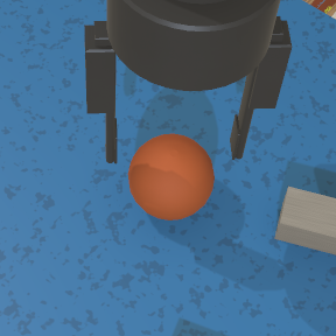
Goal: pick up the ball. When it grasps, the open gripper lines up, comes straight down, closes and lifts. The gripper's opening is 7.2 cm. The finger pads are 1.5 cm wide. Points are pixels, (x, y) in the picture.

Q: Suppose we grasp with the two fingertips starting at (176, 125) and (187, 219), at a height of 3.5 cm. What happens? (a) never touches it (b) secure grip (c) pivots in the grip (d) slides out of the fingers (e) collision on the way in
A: b
